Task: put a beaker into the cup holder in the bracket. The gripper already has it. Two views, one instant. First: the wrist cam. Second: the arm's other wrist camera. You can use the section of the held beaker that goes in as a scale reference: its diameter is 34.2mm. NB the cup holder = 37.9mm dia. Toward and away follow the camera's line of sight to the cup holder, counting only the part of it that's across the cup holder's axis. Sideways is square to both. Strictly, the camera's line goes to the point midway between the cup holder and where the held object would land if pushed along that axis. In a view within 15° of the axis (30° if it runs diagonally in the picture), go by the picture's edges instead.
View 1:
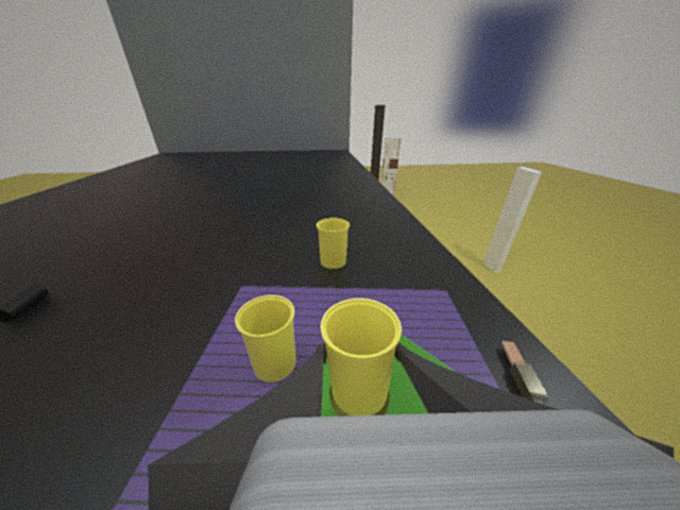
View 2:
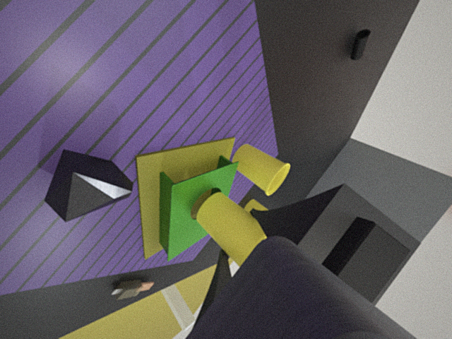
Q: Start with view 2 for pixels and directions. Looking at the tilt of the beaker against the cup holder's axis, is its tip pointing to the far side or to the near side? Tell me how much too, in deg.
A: Near side, 1°
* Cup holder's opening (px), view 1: (359,393)
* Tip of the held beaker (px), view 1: (359,388)
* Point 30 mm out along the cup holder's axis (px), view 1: (361,363)
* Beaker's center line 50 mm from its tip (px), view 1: (360,330)
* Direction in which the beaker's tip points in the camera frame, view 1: [0.04, 0.87, 0.50]
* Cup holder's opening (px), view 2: (206,203)
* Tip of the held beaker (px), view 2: (210,207)
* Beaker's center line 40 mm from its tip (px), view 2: (244,237)
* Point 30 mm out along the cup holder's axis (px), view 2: (229,225)
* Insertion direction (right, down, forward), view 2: [-0.69, -0.52, 0.51]
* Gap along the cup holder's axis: 5.9 mm
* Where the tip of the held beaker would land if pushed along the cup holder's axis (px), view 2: (206,203)
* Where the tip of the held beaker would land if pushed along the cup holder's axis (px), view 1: (359,393)
